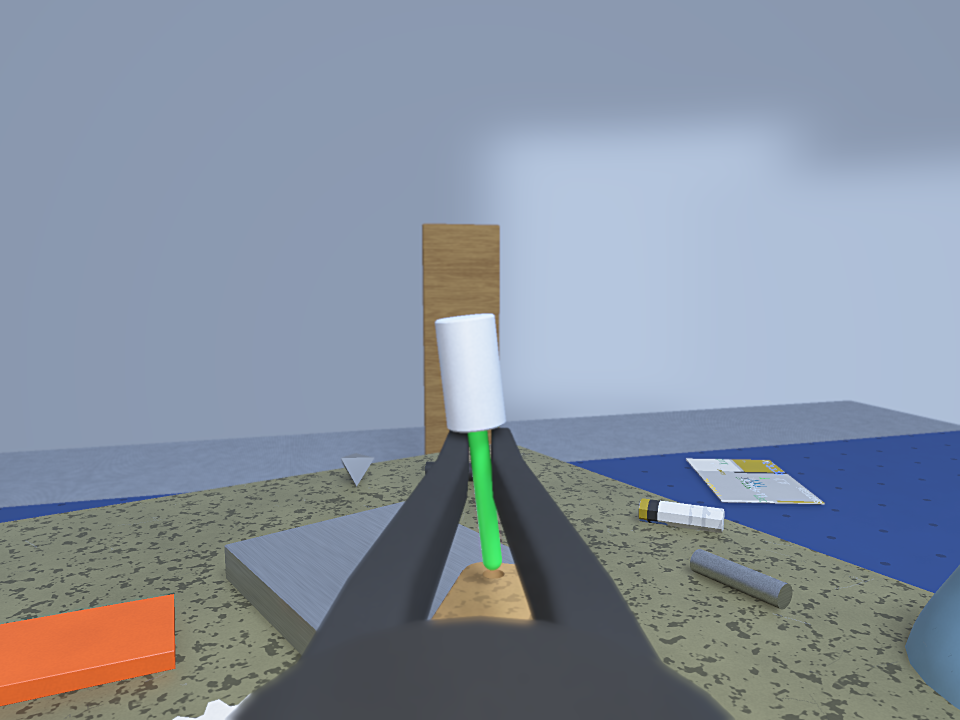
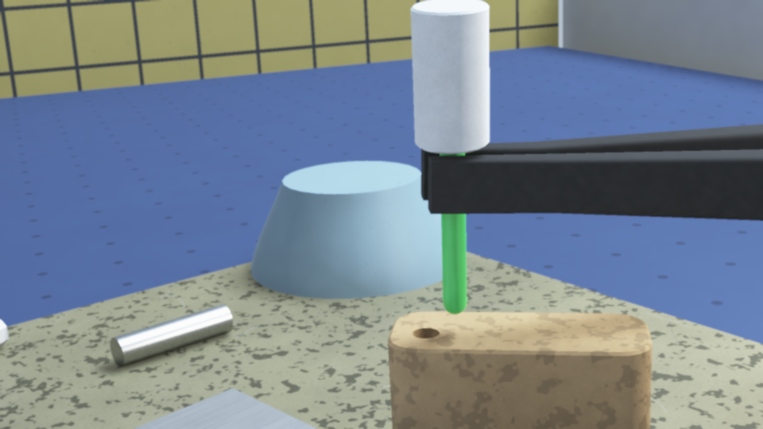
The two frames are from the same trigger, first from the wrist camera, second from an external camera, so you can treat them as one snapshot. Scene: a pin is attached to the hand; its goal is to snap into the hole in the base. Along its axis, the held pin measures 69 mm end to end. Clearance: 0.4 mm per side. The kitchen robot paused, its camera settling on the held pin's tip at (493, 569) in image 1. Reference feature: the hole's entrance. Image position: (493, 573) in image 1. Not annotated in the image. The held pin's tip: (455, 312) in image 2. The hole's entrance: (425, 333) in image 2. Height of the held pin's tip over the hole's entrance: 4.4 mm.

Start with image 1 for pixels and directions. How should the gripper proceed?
Swing the pin's top 6° right, pivoting on its bottom. Shift the pin 0.68 cm to the far side. Then slide it straight in.
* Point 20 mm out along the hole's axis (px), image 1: (493, 505)
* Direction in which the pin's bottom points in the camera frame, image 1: [0.11, 0.99, 0.12]
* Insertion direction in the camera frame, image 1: [0.00, 0.99, 0.12]
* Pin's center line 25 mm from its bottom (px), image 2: (453, 210)
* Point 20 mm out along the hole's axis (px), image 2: (422, 249)
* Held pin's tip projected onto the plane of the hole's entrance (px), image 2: (455, 331)
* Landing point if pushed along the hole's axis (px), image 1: (493, 584)
